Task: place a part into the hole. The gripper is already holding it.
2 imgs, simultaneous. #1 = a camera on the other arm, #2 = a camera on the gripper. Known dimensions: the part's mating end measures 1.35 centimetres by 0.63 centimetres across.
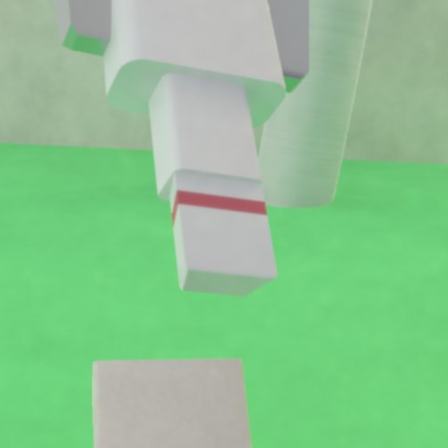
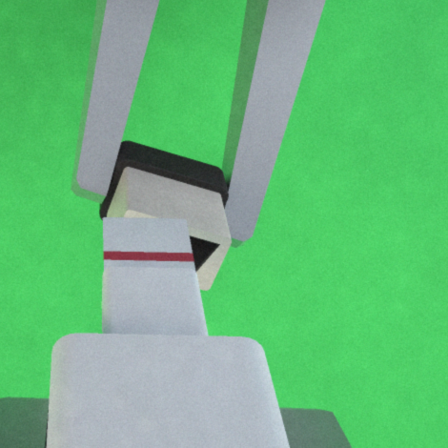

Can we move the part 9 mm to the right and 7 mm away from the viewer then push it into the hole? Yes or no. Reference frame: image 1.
No. That move goes the wrong way. Turn the part 16.3° clockwise, as seen from its tail end. Shift the part 9 mm to the left and 7 mm away from the viewer. Then guide it straight in.
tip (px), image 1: [222, 284]
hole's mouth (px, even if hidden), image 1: [164, 374]
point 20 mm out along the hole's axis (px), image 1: [155, 247]
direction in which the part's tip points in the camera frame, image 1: [0.05, 0.88, -0.48]
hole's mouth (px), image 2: [168, 251]
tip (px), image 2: [143, 233]
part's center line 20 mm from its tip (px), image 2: [150, 309]
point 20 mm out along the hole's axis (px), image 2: [176, 319]
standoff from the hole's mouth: 10 mm
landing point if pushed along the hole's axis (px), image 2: [141, 203]
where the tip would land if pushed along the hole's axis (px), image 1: [230, 353]
